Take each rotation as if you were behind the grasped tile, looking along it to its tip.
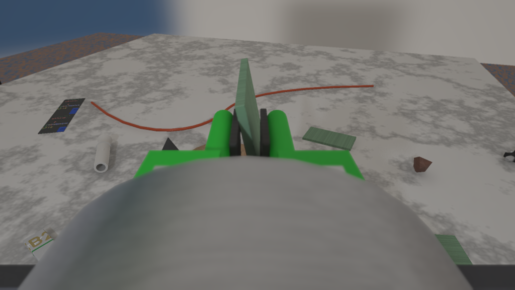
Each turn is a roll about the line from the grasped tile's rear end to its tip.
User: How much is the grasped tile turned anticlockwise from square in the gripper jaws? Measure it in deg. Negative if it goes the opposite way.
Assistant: 11
